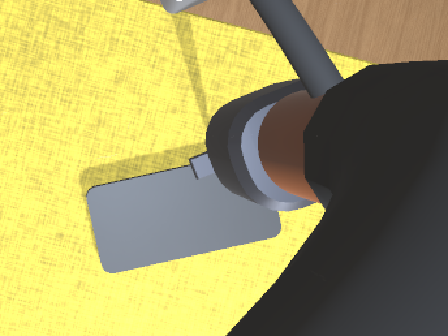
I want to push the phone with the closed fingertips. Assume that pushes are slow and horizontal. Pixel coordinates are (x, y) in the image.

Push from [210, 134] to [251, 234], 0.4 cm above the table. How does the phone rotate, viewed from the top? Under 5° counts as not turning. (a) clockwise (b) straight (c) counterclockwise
a
